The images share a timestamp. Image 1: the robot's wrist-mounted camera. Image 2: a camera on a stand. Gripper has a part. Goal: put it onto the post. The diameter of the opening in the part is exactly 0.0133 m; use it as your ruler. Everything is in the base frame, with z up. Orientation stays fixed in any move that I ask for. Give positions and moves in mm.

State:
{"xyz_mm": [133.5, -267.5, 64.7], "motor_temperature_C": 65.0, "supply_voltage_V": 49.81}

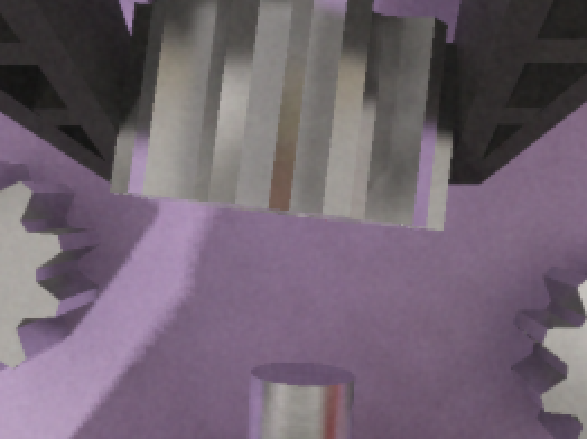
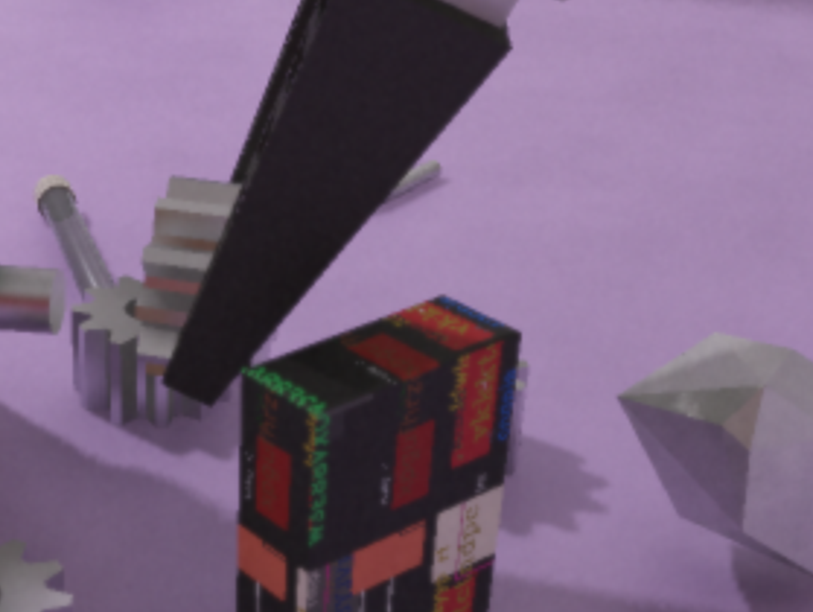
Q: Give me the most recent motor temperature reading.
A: 65.0 C
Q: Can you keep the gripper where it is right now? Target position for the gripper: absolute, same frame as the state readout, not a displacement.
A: [133.5, -267.5, 64.7]
